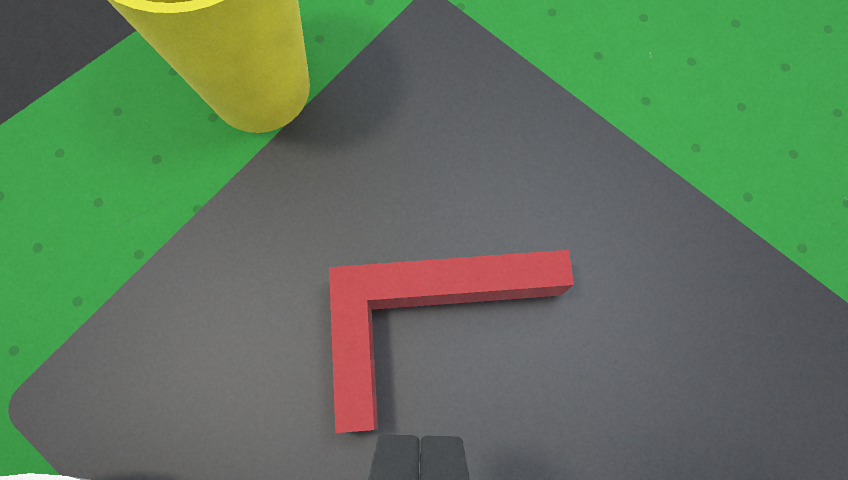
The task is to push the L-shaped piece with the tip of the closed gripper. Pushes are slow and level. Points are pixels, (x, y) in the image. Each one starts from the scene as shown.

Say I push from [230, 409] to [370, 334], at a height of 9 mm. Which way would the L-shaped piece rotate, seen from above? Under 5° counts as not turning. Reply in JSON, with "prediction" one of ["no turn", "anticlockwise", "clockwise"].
{"prediction": "no turn"}

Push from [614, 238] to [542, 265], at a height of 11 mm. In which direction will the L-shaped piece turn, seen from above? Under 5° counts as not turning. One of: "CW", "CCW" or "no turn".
no turn
